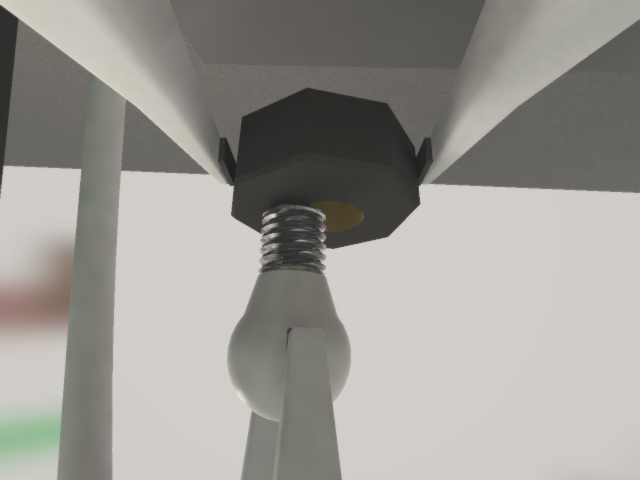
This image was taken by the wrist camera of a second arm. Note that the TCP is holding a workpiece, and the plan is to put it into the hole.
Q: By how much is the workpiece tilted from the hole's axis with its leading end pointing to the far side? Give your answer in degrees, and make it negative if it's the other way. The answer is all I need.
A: -6

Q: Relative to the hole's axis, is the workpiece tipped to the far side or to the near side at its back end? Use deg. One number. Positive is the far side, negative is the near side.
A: +6

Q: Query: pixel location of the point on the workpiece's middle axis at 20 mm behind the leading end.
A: (292, 263)

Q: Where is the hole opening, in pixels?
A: (329, 217)

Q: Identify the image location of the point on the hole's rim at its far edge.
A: (328, 231)

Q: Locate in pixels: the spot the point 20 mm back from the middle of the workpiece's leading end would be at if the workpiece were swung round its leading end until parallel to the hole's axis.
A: (292, 261)

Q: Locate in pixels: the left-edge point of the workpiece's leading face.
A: (264, 214)

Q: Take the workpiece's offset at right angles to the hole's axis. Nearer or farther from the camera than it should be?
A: nearer

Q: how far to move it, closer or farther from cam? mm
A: farther, 4.0 mm

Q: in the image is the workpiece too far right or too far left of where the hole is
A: too far left

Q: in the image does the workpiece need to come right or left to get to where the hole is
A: right

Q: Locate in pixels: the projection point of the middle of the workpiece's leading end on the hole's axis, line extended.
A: (329, 220)

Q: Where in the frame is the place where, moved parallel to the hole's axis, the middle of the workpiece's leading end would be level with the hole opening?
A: (294, 212)

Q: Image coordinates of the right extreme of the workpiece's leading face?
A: (323, 215)

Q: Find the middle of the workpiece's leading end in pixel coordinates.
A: (294, 214)

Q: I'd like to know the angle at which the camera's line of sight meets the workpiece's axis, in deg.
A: 68°
